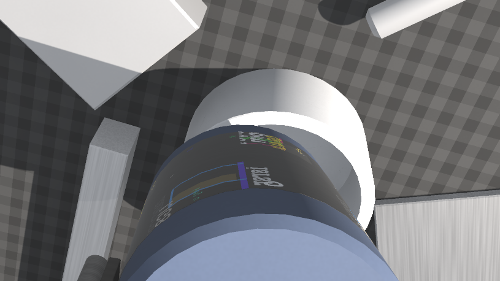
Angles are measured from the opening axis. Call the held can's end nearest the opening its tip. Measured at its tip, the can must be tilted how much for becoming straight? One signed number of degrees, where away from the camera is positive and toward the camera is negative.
-20°
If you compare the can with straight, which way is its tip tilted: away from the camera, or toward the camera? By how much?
Away from the camera, 20 degrees
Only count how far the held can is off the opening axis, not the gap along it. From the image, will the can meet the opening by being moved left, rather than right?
No
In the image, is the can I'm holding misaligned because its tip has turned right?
No
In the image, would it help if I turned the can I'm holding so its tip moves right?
Yes
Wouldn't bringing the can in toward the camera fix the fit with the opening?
No
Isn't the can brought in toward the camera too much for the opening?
Yes
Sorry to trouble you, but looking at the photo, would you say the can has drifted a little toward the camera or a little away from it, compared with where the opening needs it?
toward
